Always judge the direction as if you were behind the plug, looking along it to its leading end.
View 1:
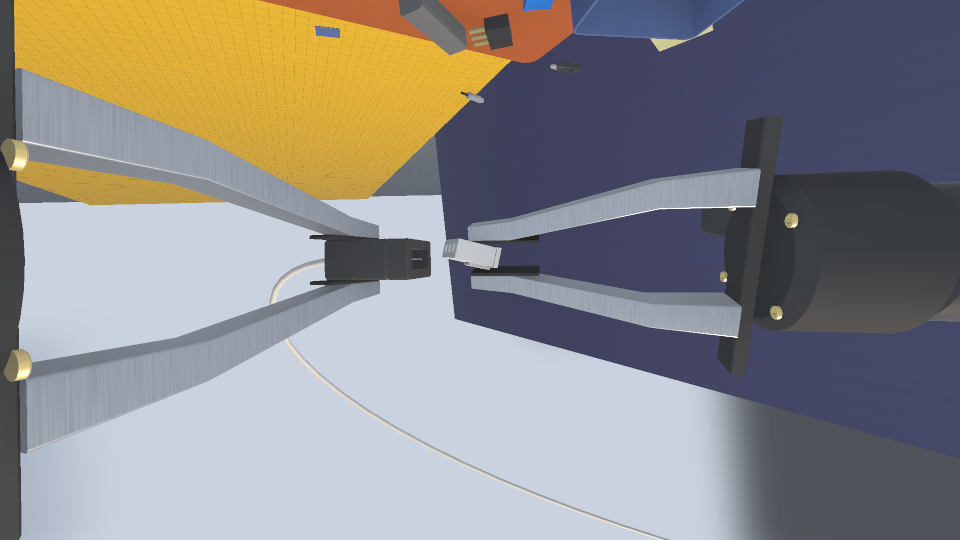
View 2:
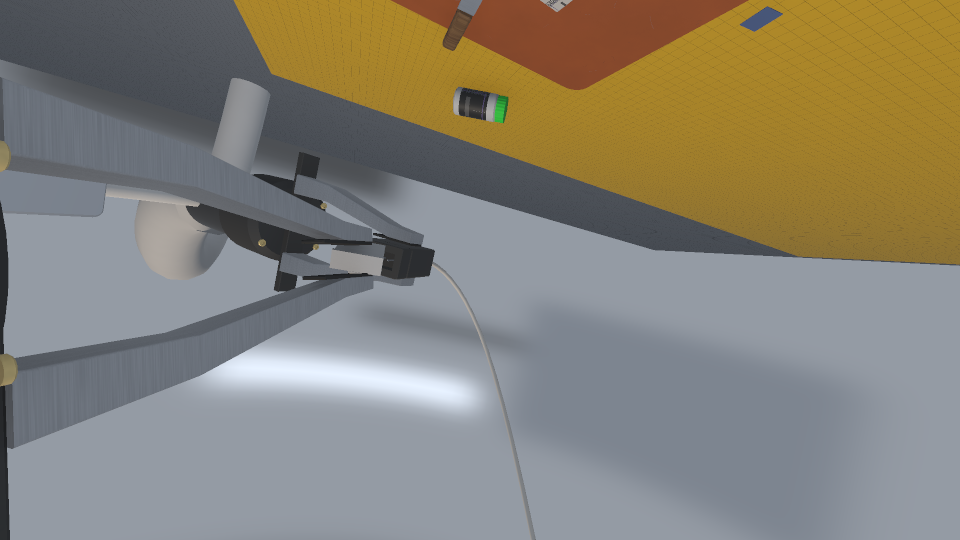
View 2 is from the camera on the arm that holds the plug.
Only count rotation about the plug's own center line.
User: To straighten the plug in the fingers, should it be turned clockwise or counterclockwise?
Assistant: counterclockwise
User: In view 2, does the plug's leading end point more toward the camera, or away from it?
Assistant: away
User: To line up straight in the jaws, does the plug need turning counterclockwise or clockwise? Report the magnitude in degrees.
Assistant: 12 deg counterclockwise
